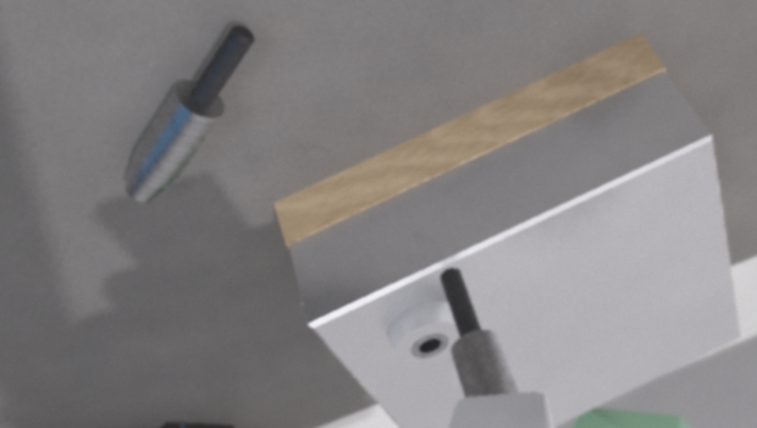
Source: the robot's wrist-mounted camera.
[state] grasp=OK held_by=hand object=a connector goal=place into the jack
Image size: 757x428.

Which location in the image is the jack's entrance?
(429, 345)
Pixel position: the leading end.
(449, 272)
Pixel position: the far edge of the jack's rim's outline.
(432, 351)
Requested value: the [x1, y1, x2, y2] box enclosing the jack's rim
[418, 338, 441, 352]
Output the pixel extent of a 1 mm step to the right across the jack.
5.9
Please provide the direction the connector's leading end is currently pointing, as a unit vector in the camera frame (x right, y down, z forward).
[-0.31, -0.68, 0.66]
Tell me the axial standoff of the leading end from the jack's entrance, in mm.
0.2 mm
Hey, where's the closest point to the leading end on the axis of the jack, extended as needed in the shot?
(430, 346)
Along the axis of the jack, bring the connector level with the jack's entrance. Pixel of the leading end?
(449, 271)
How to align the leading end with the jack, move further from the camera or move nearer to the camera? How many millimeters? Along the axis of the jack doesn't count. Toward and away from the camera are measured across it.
Further, 17.7 mm
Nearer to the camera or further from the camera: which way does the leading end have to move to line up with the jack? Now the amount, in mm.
Further, 17.7 mm
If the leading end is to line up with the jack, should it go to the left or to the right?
Left
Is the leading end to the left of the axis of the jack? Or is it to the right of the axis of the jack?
Right
